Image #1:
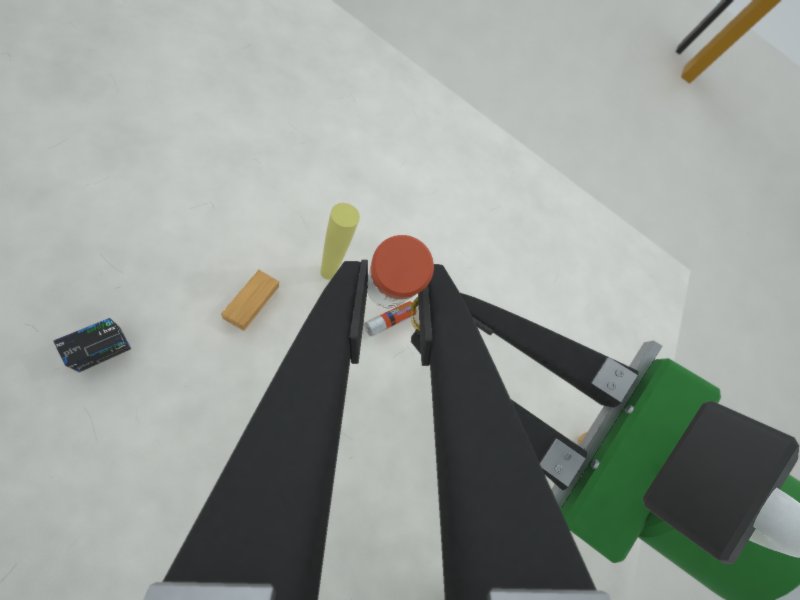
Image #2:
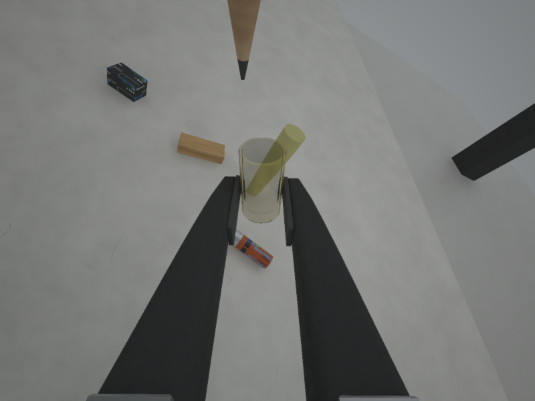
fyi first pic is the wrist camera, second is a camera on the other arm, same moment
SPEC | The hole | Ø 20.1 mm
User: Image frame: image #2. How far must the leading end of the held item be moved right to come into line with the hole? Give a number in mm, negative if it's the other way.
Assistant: 9

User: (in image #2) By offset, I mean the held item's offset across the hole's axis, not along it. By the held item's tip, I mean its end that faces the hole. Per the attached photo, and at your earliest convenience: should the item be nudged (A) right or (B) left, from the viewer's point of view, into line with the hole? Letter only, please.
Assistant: A

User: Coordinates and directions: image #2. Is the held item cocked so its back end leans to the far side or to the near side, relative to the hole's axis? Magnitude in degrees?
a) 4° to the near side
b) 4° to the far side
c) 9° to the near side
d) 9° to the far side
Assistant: c

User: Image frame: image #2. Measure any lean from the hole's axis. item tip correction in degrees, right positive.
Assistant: 3

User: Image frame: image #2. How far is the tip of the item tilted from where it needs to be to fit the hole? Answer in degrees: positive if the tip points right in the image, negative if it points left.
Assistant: -3°

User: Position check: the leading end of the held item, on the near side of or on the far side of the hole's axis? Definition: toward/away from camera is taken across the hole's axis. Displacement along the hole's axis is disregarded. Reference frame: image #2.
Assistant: Far side
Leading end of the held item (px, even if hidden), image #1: (381, 296)
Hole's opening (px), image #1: (430, 311)
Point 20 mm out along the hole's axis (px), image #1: (432, 308)
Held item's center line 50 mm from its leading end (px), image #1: (390, 282)
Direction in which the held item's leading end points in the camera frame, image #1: [-0.12, 0.09, 0.99]
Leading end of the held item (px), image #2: (242, 79)
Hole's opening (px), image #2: (262, 150)
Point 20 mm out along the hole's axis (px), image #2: (263, 110)
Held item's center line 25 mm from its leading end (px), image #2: (243, 18)
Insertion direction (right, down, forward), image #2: [-0.04, 0.69, 0.73]
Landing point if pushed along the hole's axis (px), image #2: (244, 123)
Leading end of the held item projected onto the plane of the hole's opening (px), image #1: (384, 302)

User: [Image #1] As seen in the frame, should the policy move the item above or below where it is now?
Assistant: Below
